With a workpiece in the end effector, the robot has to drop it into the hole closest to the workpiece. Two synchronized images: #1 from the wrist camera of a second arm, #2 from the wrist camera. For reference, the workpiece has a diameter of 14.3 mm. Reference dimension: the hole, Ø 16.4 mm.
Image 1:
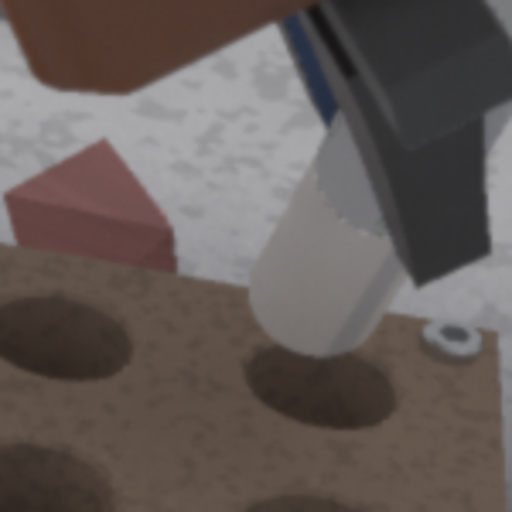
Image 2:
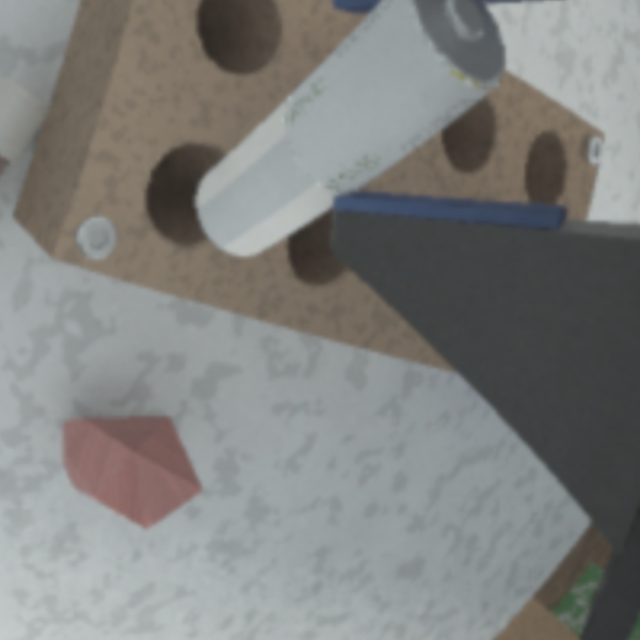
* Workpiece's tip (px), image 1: [314, 297]
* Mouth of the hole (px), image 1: [322, 381]
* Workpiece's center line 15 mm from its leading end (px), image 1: [356, 225]
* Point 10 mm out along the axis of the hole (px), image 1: [346, 303]
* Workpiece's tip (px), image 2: [237, 210]
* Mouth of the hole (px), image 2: [193, 194]
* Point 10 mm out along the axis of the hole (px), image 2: [218, 203]
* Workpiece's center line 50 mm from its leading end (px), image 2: [460, 20]
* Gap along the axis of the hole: 10.0 mm
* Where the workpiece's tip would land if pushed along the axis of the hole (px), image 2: [210, 201]
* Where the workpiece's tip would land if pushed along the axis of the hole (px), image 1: [290, 375]

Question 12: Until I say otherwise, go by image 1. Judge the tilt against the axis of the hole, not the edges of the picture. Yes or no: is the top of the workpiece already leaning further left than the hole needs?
no

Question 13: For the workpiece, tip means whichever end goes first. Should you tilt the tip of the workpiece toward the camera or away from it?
toward
